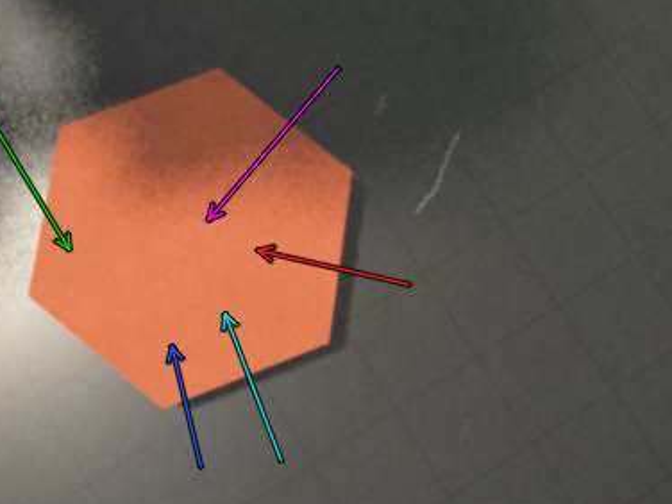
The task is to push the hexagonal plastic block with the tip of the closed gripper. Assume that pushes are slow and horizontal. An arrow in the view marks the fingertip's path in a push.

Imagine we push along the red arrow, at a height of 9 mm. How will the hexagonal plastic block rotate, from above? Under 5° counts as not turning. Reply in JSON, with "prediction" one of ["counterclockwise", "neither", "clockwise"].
{"prediction": "neither"}
